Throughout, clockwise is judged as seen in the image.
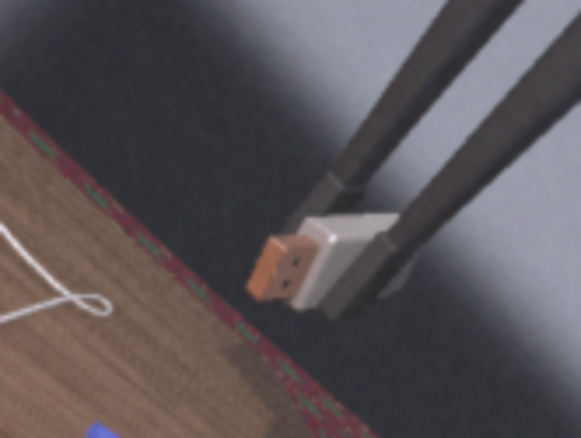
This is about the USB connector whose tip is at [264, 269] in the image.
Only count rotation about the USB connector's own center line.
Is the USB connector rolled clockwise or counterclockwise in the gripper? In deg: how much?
counterclockwise, 13 deg
